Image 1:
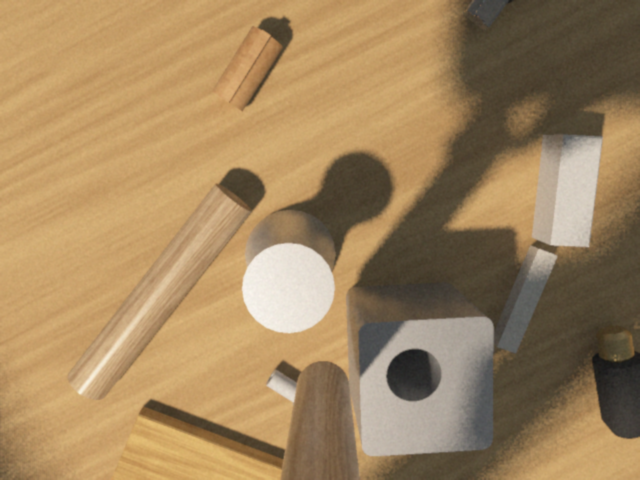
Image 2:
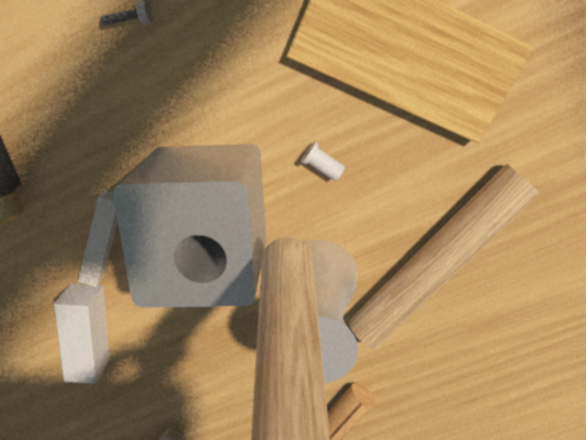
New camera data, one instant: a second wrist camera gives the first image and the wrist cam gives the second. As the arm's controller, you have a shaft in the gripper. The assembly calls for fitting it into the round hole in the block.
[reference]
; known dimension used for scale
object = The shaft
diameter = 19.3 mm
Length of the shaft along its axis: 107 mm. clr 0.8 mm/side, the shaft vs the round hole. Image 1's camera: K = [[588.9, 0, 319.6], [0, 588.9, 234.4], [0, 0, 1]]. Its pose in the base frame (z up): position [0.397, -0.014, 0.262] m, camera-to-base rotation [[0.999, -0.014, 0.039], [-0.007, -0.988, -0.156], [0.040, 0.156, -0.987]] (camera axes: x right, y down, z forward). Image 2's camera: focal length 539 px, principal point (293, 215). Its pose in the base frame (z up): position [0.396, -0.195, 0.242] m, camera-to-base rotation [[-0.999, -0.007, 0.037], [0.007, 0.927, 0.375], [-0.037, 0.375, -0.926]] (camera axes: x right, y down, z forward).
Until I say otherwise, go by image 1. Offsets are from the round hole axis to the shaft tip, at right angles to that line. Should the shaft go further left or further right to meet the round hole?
right
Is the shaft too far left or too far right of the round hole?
left
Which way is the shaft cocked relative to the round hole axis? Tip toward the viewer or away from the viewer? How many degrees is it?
away, 6°
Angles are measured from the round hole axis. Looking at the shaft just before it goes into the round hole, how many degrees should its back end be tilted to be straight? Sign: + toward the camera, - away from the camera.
-6°
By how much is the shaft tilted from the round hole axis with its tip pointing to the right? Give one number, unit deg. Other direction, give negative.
1
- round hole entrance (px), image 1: (413, 375)
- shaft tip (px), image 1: (323, 386)
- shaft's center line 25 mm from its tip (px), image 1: (322, 410)
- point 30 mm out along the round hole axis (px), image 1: (432, 411)
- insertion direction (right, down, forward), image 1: [-0.04, -0.16, 0.99]
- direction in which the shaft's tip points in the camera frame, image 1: [0.01, -0.06, 1.00]
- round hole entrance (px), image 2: (200, 259)
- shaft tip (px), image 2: (287, 259)
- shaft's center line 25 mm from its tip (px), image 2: (287, 298)
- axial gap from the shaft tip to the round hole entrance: 3.4 mm
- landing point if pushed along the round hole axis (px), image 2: (287, 255)
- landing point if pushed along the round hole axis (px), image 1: (322, 383)
